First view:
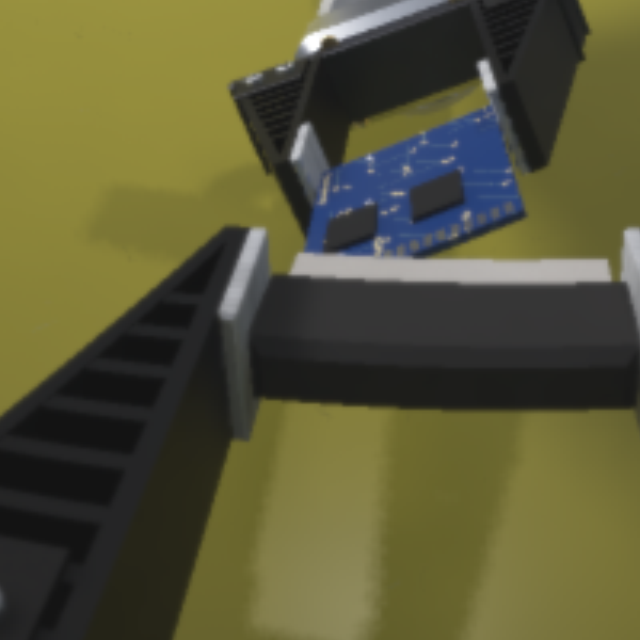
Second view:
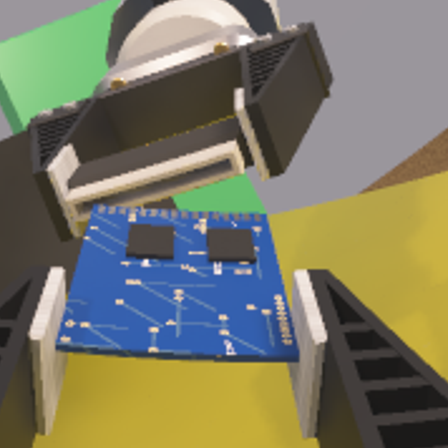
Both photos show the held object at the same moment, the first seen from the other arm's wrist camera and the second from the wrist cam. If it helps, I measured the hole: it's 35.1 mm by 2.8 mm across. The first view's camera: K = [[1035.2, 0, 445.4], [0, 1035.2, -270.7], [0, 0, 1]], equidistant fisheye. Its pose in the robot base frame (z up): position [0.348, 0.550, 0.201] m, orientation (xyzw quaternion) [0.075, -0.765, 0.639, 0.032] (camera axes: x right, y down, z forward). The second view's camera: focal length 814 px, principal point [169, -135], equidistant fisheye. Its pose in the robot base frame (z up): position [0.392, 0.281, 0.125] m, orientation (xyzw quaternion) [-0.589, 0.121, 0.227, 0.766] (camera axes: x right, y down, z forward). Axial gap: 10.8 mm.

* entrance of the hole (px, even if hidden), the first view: [451, 277]
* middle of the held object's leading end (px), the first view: [409, 259]
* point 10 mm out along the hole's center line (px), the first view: [455, 241]
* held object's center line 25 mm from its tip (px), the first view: [408, 194]
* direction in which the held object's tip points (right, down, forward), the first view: [0.04, -0.07, -1.00]
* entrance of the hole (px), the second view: [152, 188]
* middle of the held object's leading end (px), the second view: [179, 213]
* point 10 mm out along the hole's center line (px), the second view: [145, 205]
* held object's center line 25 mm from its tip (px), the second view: [179, 271]
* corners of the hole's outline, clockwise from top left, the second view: [73, 204], [229, 158], [234, 170], [78, 215]
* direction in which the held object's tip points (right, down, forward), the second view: [0.02, 0.01, 1.00]
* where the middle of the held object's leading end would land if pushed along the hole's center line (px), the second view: [185, 195]
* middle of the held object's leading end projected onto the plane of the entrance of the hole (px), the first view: [402, 299]
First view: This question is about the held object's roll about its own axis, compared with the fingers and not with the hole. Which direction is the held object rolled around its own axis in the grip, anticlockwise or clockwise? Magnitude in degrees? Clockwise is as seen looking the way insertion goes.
clockwise, 3°
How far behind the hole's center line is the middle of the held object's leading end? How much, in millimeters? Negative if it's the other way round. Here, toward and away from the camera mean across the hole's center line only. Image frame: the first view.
4
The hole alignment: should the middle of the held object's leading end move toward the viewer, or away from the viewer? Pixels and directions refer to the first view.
toward
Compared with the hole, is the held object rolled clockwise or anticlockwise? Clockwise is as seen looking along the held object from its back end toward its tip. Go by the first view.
clockwise
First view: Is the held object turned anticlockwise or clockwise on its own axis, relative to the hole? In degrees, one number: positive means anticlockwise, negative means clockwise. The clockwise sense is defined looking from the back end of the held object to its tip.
-23
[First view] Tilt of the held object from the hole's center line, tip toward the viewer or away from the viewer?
toward
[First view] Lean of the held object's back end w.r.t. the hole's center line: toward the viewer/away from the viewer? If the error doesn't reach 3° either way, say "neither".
away
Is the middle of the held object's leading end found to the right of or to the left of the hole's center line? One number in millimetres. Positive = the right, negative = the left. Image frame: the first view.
-6
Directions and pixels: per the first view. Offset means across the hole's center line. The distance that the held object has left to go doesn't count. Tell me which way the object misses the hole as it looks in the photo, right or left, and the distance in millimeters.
Left, 6 millimeters
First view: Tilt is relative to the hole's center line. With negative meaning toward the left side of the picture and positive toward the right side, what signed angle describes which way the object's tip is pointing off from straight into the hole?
+4°
